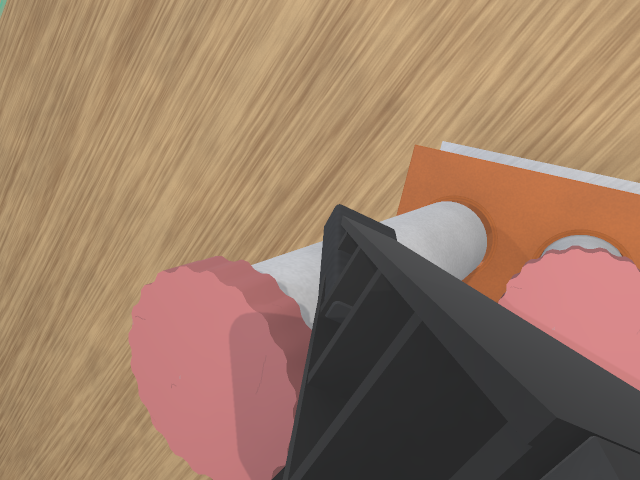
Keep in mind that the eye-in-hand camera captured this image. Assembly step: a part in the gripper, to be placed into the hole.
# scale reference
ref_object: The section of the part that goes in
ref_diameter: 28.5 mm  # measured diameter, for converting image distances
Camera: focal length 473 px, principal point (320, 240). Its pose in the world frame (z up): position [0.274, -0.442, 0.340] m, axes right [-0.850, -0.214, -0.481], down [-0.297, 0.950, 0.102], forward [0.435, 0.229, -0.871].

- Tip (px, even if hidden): (447, 239)
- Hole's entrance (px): (452, 238)
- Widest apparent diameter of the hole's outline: 76 px
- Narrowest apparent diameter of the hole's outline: 74 px
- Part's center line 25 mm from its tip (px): (423, 253)
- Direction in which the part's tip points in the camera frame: [0.53, -0.18, 0.83]
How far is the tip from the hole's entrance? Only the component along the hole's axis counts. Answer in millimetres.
Hard to tell when looking along the axis: roughly 0 to 20 mm. A look from the side would settle it.
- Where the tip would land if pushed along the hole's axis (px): (455, 236)
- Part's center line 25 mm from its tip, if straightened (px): (428, 247)
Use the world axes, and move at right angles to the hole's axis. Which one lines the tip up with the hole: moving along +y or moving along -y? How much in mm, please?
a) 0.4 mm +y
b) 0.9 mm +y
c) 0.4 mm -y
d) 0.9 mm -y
b
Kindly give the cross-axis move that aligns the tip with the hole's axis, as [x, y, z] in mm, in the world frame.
[0.7, 0.9, 0.0]
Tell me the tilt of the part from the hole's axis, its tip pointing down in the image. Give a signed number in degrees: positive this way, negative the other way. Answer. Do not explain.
-5
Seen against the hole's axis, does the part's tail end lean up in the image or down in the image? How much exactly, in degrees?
5° down
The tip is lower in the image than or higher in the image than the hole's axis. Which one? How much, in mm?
0.7 mm higher
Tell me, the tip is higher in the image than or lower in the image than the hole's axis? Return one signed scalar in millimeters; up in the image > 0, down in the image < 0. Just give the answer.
0.7
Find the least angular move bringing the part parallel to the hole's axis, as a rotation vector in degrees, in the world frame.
[5, -2, 0]
